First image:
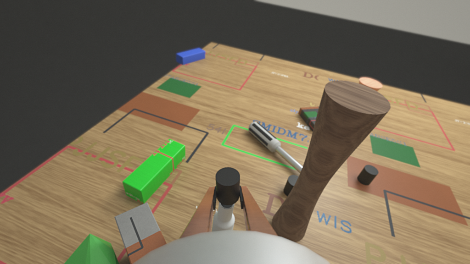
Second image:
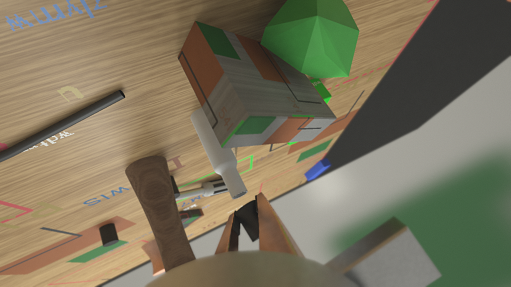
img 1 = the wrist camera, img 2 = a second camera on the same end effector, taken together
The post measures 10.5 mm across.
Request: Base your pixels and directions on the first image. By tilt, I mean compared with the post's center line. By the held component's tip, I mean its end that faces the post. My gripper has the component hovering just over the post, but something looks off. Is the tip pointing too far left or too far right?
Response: Too far right.
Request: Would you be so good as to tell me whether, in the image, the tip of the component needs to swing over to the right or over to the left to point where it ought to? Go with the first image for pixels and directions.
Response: It needs to swing 7° over to the left.
